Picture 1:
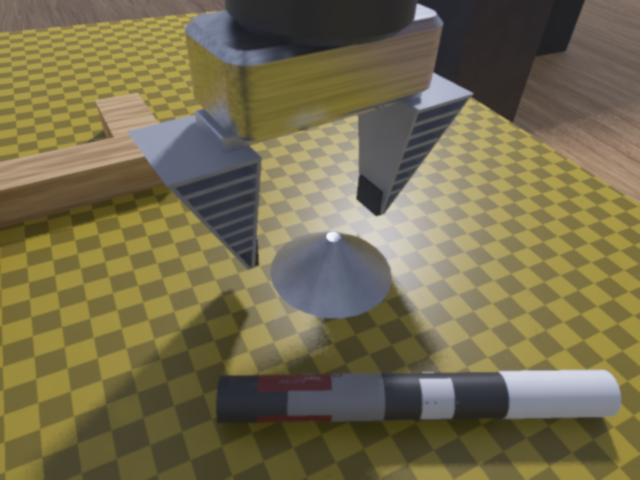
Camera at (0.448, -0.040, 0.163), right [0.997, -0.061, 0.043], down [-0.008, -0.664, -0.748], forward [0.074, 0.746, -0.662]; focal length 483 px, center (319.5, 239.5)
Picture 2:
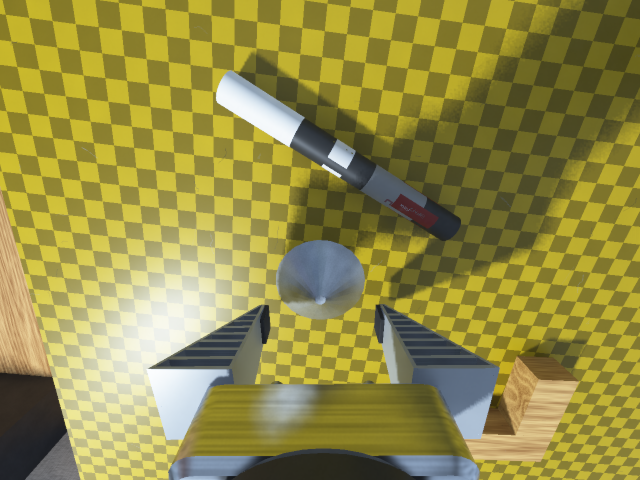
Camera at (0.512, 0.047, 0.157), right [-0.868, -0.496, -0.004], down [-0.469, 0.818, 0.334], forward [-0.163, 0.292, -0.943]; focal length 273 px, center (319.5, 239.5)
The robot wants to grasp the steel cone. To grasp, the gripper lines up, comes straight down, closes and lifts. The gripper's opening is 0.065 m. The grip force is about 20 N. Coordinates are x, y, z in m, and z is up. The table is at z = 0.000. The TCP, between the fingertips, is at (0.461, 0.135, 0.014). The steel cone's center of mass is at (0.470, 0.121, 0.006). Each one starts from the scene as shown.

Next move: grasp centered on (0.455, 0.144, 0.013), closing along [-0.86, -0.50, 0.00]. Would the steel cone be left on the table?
Yes.

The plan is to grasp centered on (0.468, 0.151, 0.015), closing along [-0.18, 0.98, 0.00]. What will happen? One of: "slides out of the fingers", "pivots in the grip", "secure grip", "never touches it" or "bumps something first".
bumps something first

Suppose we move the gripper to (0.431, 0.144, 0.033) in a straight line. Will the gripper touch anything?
No

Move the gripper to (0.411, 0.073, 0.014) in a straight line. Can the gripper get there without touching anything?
No
